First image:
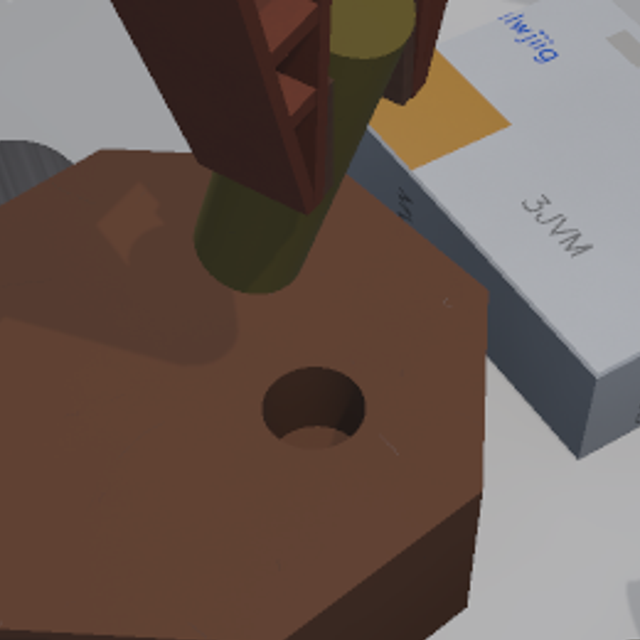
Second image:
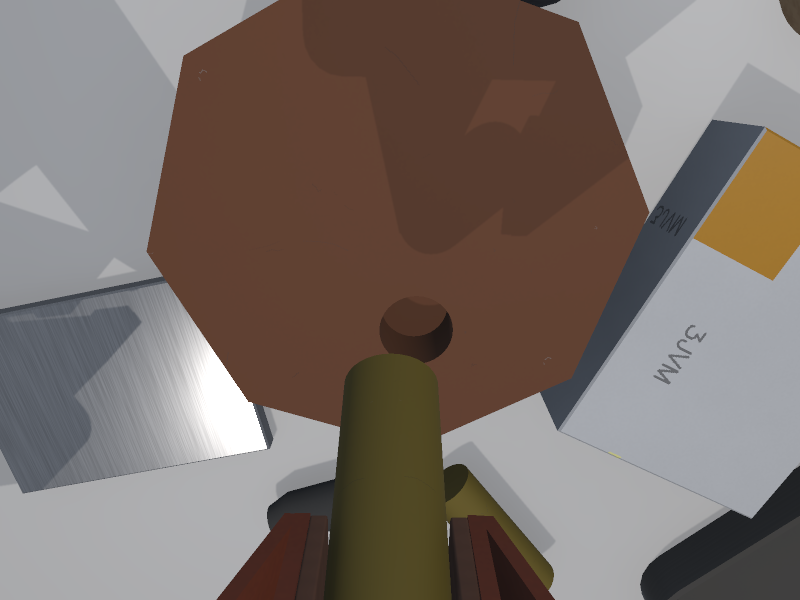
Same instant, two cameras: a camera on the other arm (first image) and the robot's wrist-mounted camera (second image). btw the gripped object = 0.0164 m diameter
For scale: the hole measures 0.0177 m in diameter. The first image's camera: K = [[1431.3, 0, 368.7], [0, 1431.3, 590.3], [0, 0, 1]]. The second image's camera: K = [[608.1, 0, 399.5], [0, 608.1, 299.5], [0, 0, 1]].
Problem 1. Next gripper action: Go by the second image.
Tilt the gripped object's back end 19° towards the camera, pivoting on its leading end. Move the gripped object 5.4 mm right and 6.5 mm away from the camera. Then push it straight in.
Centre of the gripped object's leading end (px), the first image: (249, 244)
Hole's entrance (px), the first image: (313, 407)
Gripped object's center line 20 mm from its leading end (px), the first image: (282, 162)
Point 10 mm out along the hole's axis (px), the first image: (312, 369)
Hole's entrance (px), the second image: (416, 330)
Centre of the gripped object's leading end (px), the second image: (391, 387)
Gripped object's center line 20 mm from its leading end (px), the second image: (389, 487)
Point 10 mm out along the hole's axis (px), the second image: (417, 348)
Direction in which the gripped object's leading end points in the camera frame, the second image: [0.00, -0.64, 0.77]
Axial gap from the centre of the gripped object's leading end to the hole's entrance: 40.0 mm
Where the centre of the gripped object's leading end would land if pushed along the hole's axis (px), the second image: (392, 306)
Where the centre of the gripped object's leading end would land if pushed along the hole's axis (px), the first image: (264, 414)
